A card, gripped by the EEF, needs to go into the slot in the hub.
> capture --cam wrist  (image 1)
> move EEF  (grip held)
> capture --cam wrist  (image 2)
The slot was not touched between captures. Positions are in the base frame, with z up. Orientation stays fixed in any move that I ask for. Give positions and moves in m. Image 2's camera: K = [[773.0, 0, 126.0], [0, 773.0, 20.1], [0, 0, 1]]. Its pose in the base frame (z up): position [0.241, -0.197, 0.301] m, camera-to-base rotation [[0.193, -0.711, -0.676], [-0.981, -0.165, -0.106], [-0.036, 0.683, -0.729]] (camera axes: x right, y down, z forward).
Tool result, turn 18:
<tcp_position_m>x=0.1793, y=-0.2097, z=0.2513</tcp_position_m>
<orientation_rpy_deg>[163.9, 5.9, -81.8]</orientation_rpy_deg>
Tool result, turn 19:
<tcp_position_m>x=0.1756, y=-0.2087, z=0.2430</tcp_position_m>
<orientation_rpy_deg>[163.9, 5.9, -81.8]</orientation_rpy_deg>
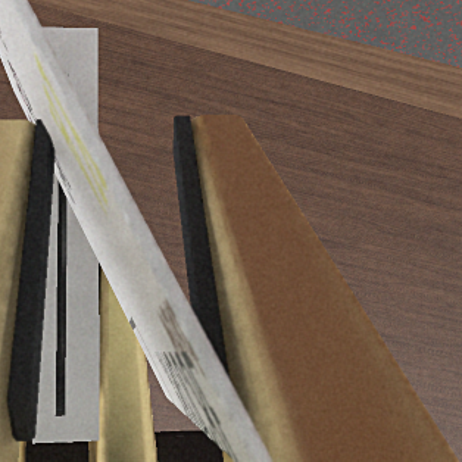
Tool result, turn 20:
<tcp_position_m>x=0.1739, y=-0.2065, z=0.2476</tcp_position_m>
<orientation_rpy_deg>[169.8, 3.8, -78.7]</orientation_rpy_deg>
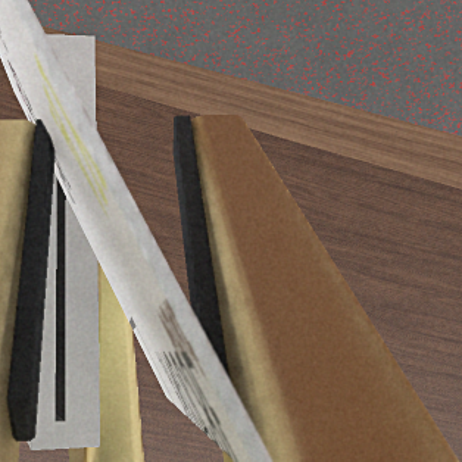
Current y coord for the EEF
-0.2065

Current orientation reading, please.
[169.8, 3.8, -78.7]

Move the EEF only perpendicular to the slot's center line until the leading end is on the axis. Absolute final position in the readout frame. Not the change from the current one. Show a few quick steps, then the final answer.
Now at x=0.1739, y=-0.2065, z=0.2476
Move by x=-0.0002, y=0.0039, z=0.0005
x: 0.1739 - 0.0002 = 0.1737
y: -0.2065 + 0.0039 = -0.2026
z: 0.2476 + 0.0005 = 0.2481
So: x=0.1737, y=-0.2026, z=0.2481
